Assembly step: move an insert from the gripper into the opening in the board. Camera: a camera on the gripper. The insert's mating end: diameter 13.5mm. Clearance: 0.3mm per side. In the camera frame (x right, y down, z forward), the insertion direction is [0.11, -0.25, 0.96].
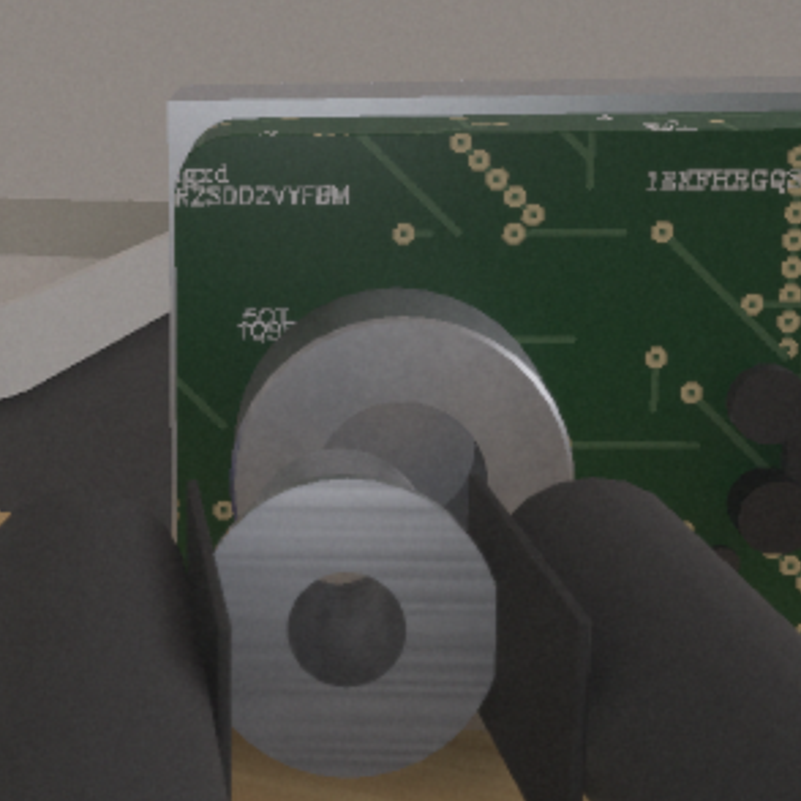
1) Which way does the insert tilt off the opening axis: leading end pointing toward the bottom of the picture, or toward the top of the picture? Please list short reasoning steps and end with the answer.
Leading end at (338, 537)
30 mm back along its center line: (346, 625)
If it were straight, that would be at (346, 676)
The difference has a component of 50.3 px toward the top of the picture
At about 15.71 px/mm, that's 50.3 / 15.71 = 3.2 mm
Its rear end leans asin(3.2 / 30) = 6° that way, so its leading end points toward the bottom of the picture
=> Down
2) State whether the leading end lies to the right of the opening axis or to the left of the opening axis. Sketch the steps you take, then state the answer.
Leading end at (338, 537), opening at (400, 485)
Gap along the axis ≈ 14.3 mm
Pushed straight in, it lands at (335, 488)
Its miss has a component of 64.6 px left
Scale that way ≈ 12.45 px/mm
Offset = 64.6 / 12.45 = 5.2 mm
=> Left
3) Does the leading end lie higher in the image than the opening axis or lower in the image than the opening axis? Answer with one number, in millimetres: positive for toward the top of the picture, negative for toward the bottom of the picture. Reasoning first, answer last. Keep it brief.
Leading end at (338, 537), opening at (400, 485)
Gap along the axis ≈ 14.3 mm
Pushed straight in, it lands at (335, 488)
Its miss has a component of 4.9 px toward the bottom of the picture
Scale that way ≈ 11.93 px/mm
Offset = 4.9 / 11.93 = 0.4 mm
=> -0.4
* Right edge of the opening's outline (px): (488, 488)
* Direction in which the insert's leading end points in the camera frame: [0.11, -0.15, 0.98]
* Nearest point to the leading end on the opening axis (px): (409, 534)
